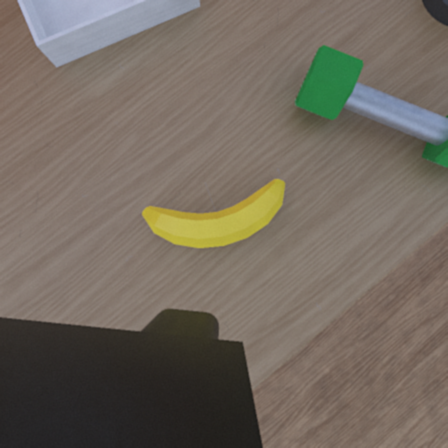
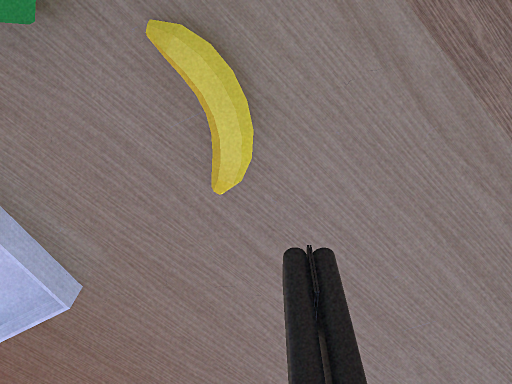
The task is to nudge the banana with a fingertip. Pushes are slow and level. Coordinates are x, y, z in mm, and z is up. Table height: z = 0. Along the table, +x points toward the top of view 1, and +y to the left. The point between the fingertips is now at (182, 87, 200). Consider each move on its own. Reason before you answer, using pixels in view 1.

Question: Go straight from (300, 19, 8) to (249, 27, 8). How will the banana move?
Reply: Center of mass: (218, 220)
Path: (281, 156) to (274, 205)
Looking along the push, its line passes 53 mm left of the center of mass.
Pushing on the left turns it clockwise.
Answer: It slides, and turns clockwise by about 20° (seen from above).

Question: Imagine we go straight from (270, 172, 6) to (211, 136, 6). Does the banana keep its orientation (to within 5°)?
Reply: Center of mass: (218, 220)
Path: (131, 185) to (165, 243)
Looking along the push, its line passes 57 mm right of the center of mass.
Pushing on the right turns it counterclockwise.
Answer: No
